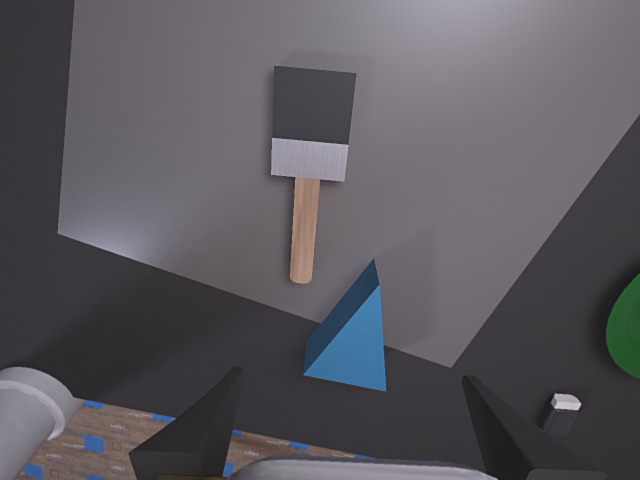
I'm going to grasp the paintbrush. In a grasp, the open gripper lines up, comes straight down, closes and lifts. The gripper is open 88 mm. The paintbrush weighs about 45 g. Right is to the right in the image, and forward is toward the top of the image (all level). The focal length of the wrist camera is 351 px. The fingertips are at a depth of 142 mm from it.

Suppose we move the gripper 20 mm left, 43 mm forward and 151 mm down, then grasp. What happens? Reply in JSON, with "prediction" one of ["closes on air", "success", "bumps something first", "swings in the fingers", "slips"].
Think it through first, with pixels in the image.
Open fingertips: [260, 174] and [378, 176]
Their height above the table: 4 mm
Way in: clear.
The fingers overlap it by 9 mm from their tips.
Width at the pads: 52 mm
Once gripped, the pads press on it head-on.
Weight: about 45 g
Center of mass: [309, 166], 8 mm horizontally from the middle of where it's gripped
The pads can hold that.
Answer: {"prediction": "success"}

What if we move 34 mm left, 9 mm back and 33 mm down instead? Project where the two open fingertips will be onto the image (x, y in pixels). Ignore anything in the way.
[195, 332] and [369, 338]

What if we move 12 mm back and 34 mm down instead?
[261, 338] and [436, 344]

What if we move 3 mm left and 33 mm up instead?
[209, 448] and [486, 461]

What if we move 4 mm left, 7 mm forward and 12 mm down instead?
[239, 336] and [445, 344]
